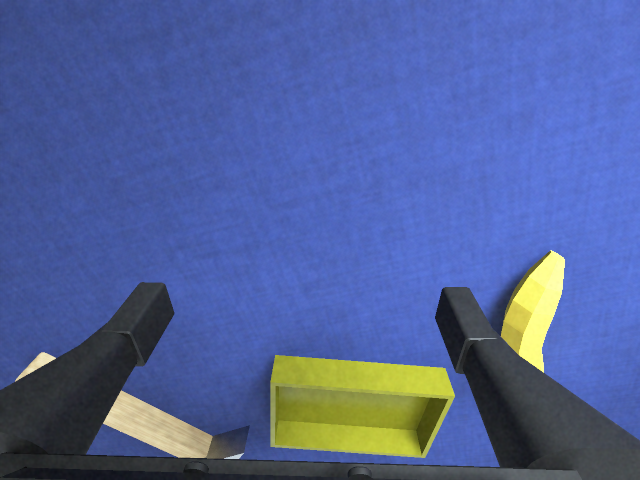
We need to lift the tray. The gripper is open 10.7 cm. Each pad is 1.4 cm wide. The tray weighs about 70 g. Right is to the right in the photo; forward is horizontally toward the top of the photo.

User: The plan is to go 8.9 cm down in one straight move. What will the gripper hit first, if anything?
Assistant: The table
